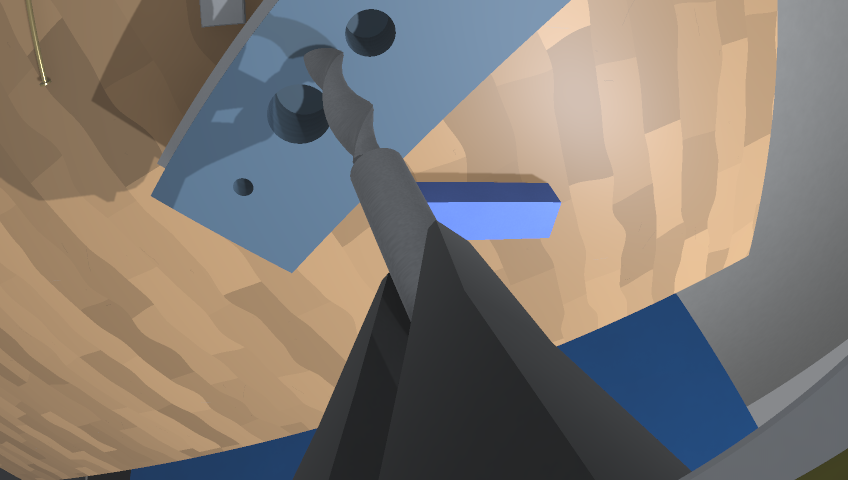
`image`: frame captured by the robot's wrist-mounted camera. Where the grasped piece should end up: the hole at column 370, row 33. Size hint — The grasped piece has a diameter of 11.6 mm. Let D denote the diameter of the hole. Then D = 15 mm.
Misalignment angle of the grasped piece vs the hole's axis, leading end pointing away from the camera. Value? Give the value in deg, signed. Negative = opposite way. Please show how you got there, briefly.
If it were straight, the grasped piece would be seen about 17° from end-on
It's seen about 29° from end-on
Its back end leans 29 - 17 = 12° further from the camera, so its leading end points nearer to the camera
=> -12

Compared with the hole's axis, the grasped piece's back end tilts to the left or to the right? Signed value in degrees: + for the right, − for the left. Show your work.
Leading end at (322, 55)
50 mm back along its center line: (372, 159)
If it were straight, that would be at (314, 128)
The difference has a component of 54.9 px to the right
At about 4.92 px/mm, that's 54.9 / 4.92 = 11.2 mm
Its back end leans asin(11.2 / 50) = 13° that way, so its leading end points to the left
=> 13

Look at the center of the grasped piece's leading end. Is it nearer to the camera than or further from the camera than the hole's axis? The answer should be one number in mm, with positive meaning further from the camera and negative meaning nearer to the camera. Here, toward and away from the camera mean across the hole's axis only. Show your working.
Leading end at (322, 55), hole at (370, 33)
Gap along the axis ≈ 2.9 mm
Pushed straight in, it lands at (323, 53)
Its miss has a component of 16.7 px further from the camera
Scale that way ≈ 3.16 px/mm
Offset = 16.7 / 3.16 = 5.3 mm
=> 5.3
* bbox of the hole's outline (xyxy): [345, 9, 395, 56]
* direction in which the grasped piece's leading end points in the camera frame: [-0.37, -0.74, 0.57]
